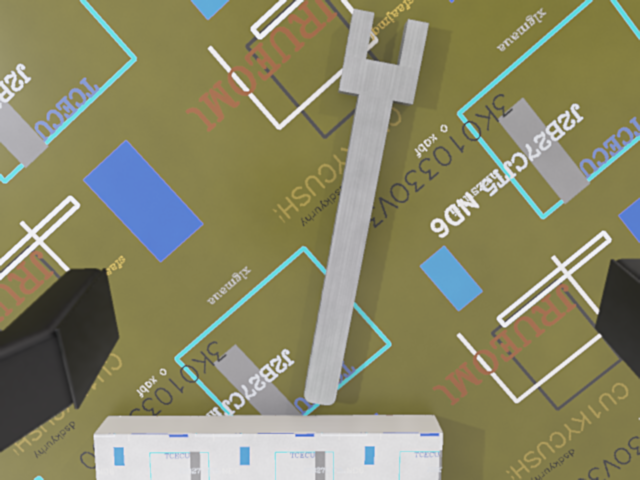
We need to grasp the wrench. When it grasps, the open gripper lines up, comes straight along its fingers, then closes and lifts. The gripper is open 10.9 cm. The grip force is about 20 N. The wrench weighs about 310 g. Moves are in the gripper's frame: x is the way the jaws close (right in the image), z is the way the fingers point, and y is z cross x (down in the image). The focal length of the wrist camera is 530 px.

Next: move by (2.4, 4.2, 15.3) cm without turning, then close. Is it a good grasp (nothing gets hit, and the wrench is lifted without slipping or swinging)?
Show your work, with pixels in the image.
Open fingertips: (273, 220) and (483, 217)
Their height above the table: 0.9 cm
Way in: clear.
The fingers overlap it by 0.4 cm from their tips.
Width at the pads: 1.7 cm
Once gripped, the pads press on it about 10° from head-on.
Weight: about 310 g
Center of mass: (355, 201)
The pads can hold that.
Answer: Yes

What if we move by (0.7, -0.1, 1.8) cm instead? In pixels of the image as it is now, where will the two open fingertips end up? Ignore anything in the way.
(166, 264) and (594, 256)

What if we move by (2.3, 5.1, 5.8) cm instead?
(254, 343) and (554, 337)

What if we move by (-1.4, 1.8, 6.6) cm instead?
(145, 251) and (455, 245)

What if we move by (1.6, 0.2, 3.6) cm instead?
(212, 243) and (592, 237)

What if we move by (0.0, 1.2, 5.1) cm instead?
(174, 253) and (513, 247)
